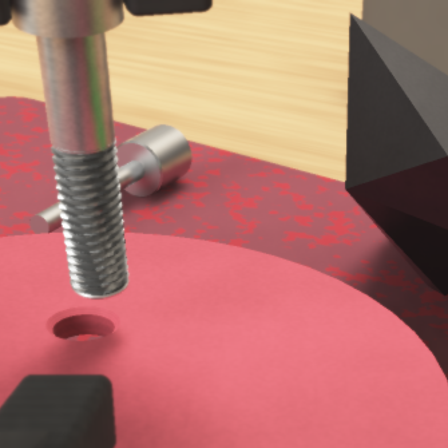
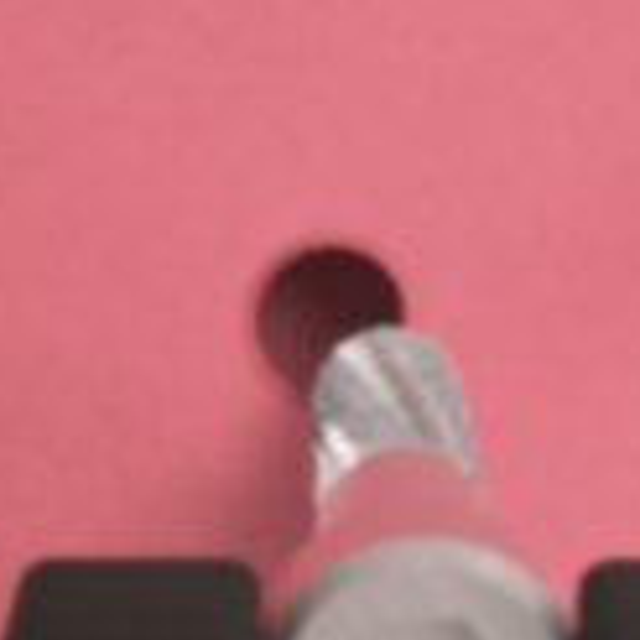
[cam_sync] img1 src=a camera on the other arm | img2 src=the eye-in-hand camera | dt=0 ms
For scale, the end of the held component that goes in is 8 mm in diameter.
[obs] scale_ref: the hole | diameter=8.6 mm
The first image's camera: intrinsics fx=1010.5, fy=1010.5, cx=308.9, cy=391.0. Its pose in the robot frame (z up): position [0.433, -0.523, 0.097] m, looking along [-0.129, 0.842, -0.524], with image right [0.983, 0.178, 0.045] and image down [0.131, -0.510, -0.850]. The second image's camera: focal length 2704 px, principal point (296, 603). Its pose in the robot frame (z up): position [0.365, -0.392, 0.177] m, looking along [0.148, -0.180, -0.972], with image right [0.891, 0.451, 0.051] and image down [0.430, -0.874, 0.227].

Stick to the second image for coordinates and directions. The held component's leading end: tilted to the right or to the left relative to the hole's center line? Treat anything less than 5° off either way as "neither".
neither
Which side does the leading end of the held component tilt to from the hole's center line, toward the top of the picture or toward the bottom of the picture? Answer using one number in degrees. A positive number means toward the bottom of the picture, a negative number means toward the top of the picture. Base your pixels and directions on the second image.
-7.3
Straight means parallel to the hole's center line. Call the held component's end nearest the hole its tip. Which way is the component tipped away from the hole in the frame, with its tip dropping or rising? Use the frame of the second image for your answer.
rising
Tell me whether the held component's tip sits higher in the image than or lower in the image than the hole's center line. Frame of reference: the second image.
Lower
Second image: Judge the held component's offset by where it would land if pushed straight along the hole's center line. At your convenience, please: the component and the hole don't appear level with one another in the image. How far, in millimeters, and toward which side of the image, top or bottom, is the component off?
Toward the bottom, 3.0 mm
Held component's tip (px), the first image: (100, 284)
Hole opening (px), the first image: (83, 323)
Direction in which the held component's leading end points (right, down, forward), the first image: [-0.03, 0.77, 0.64]
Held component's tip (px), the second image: (388, 398)
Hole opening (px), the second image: (333, 324)
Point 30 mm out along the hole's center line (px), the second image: (376, 411)
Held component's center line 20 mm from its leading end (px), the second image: (402, 519)
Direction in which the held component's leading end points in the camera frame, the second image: [0.00, -0.35, 0.94]
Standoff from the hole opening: 7.2 mm
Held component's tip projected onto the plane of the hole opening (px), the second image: (377, 378)
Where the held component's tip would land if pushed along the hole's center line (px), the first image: (103, 331)
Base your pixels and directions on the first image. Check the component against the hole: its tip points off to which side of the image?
Right
